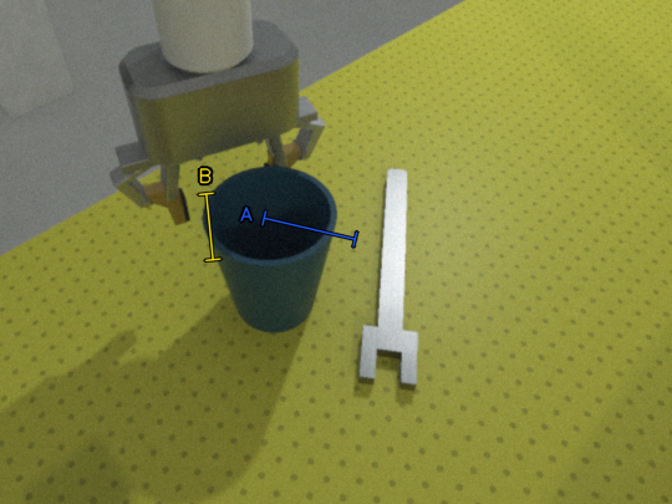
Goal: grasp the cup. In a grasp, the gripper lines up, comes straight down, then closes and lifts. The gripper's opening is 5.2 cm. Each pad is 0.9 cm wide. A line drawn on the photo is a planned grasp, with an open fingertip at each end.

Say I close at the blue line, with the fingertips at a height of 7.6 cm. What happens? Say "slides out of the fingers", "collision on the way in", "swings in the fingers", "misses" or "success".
success
